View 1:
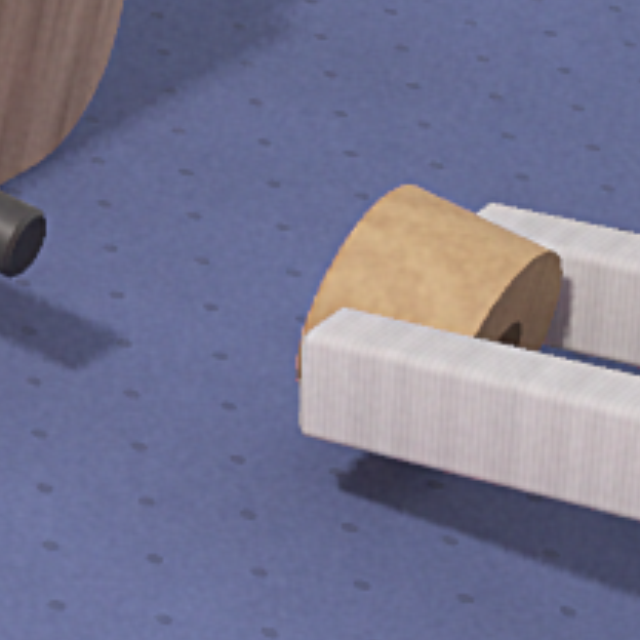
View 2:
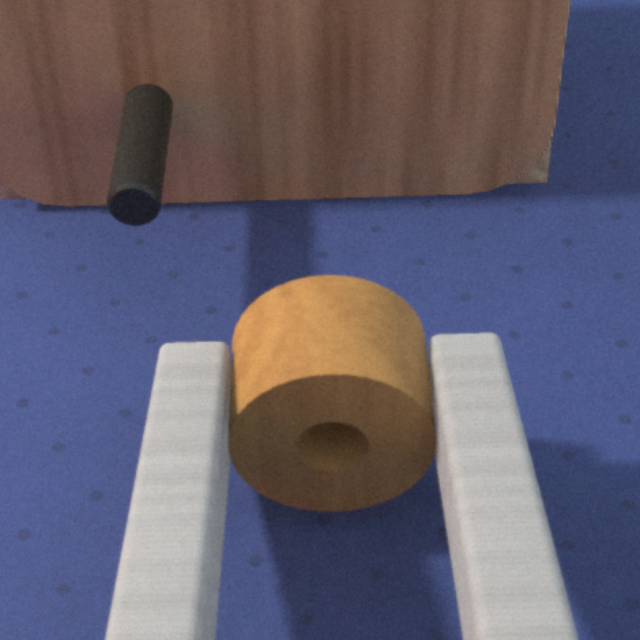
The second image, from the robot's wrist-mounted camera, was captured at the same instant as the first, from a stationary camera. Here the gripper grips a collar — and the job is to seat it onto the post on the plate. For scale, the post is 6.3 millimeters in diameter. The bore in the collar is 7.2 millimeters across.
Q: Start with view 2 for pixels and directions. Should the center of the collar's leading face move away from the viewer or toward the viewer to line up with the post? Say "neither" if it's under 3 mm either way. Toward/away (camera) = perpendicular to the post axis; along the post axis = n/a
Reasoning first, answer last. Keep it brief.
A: View 2: leading end at (328, 345), post at (133, 206)
View 1: leading end at (358, 290), post at (28, 245)
Let g be the gap along the axis, d the offset away from view 2's camera, and s the offset to the right in view 2
s ≈ 22.4 mm
In view 2 it looks 11.1 mm out along the axis: 0.61 g + 0.79 d - 0.1 s = 11.1
In view 1 it looks 27.5 mm out along the axis: 0.92 g + 0.17 d + 0.37 s = 27.5
Solving: g = 20.7 mm, d = 0.9 mm
Answer: neither
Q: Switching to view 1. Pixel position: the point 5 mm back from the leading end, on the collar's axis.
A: (408, 315)
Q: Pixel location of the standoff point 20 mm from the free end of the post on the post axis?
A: (229, 340)
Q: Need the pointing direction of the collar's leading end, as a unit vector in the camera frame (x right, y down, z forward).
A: [-0.78, -0.47, 0.41]
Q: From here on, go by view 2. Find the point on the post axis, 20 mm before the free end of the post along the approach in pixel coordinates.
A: (115, 322)
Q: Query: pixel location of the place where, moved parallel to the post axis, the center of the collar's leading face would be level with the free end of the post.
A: (324, 223)
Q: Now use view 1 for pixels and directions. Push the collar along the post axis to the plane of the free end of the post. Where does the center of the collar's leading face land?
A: (155, 197)
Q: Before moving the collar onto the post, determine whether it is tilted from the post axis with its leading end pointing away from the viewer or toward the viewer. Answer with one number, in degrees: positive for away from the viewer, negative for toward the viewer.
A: -1
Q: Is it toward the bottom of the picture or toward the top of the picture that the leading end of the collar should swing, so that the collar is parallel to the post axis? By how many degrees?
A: Down, 1 degree
